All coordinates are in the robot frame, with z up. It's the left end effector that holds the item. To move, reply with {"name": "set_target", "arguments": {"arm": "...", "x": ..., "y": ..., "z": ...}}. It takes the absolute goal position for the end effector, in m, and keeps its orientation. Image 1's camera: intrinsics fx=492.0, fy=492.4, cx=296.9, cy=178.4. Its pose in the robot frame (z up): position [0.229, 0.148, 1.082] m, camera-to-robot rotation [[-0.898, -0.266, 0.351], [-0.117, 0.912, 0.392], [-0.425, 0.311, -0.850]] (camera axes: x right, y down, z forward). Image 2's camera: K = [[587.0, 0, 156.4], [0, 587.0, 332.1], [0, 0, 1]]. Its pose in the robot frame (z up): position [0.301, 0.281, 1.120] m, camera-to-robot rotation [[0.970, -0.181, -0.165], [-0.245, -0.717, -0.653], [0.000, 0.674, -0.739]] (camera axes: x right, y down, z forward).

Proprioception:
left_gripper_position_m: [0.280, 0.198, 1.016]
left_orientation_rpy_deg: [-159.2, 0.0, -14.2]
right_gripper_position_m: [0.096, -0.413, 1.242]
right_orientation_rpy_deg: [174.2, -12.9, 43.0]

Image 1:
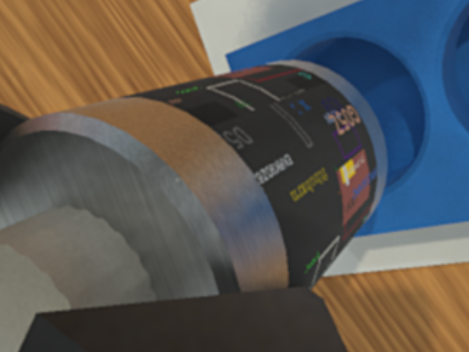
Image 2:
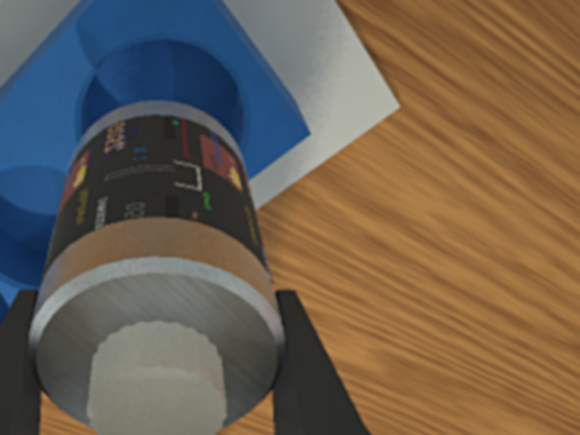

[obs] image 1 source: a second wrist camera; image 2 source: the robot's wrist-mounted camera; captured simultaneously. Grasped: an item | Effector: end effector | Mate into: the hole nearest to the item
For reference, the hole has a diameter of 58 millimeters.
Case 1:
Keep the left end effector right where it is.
{"name": "set_target", "arguments": {"arm": "left", "x": 0.280, "y": 0.198, "z": 1.016}}
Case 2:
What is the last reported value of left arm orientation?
[-159.2, 0.0, -14.2]
